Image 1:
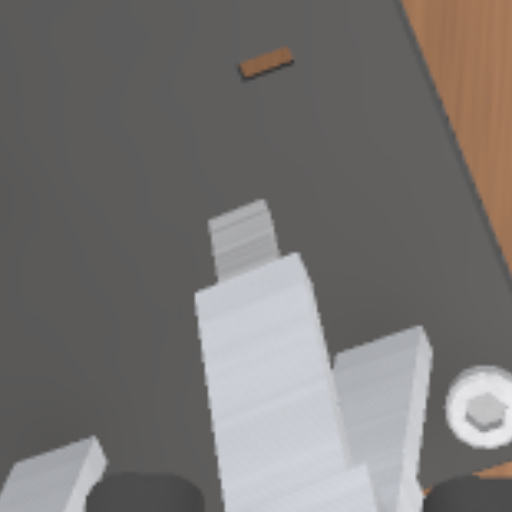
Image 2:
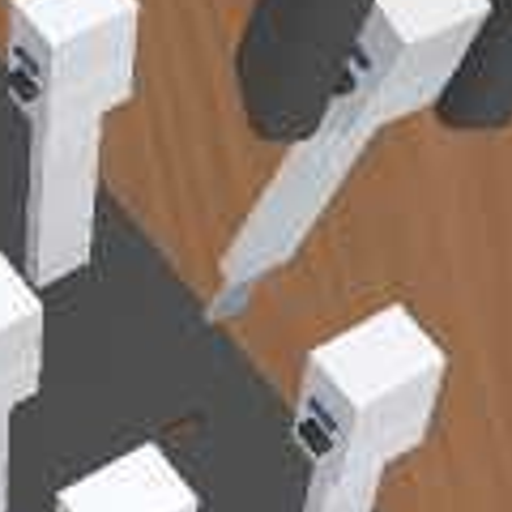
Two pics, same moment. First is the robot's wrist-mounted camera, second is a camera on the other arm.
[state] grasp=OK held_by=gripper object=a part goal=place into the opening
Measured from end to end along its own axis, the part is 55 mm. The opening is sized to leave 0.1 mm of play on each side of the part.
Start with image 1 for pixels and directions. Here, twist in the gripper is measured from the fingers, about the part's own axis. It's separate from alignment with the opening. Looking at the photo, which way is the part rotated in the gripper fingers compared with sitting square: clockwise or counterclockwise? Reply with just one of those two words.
counterclockwise
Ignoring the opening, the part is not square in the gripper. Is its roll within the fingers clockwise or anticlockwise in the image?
Anticlockwise
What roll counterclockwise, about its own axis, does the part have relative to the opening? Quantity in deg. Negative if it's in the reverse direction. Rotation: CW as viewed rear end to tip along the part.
0
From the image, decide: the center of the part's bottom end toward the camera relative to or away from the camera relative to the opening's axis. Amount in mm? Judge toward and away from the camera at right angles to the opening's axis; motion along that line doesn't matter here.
Away, 2.8 mm
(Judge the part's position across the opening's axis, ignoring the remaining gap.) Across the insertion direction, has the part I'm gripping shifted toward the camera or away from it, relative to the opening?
It has shifted away from the camera.
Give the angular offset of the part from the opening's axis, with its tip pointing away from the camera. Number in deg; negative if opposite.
-3
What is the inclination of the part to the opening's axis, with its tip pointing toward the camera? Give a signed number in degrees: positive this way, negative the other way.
+3
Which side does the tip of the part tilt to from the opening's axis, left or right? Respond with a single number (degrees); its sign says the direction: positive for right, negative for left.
-13
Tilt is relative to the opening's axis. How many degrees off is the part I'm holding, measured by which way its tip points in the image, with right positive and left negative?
-13°
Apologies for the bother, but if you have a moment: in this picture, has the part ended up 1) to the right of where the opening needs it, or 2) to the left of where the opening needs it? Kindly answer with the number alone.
1
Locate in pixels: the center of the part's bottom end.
[239, 216]
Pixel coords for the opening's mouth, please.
[265, 64]
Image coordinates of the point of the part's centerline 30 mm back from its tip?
[282, 449]
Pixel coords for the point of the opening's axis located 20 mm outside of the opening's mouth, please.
[233, 143]
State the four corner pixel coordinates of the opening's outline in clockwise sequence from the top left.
[235, 65], [287, 46], [294, 63], [242, 82]
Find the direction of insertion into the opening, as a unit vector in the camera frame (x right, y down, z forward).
[0.12, -0.24, 0.96]
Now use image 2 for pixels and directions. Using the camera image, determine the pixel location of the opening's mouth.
[183, 424]
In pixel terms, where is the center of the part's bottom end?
[221, 314]
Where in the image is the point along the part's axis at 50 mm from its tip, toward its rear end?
[406, 24]
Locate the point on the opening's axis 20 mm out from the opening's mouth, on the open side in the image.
[198, 320]
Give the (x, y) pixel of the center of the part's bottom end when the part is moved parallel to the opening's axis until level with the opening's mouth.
[199, 448]
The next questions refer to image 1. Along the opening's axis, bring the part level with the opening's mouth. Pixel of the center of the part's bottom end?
[278, 107]
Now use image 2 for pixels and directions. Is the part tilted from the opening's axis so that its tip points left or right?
Left
